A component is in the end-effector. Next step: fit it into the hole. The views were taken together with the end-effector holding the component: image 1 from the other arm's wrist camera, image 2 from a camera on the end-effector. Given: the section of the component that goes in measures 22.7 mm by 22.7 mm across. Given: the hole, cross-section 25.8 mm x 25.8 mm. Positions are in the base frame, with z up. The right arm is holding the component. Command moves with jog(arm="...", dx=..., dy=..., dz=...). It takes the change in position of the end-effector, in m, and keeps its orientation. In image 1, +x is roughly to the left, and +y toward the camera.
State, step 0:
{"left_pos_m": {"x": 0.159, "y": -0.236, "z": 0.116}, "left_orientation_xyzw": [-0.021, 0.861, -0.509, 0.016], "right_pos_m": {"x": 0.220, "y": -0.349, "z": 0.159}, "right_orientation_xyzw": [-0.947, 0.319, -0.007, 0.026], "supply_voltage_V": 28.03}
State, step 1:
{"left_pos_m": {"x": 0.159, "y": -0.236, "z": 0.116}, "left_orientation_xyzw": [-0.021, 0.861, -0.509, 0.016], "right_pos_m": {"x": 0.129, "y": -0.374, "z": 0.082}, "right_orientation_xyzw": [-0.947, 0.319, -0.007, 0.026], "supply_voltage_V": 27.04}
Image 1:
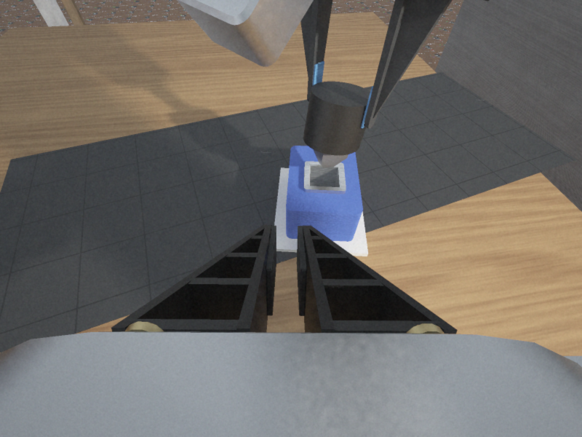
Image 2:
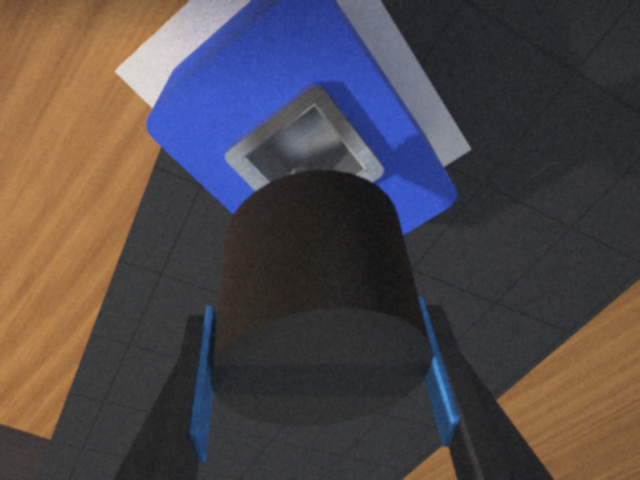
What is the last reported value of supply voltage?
27.04 V
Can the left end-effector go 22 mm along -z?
jog(arm="left", dx=0.000, dy=0.000, dz=-0.022)
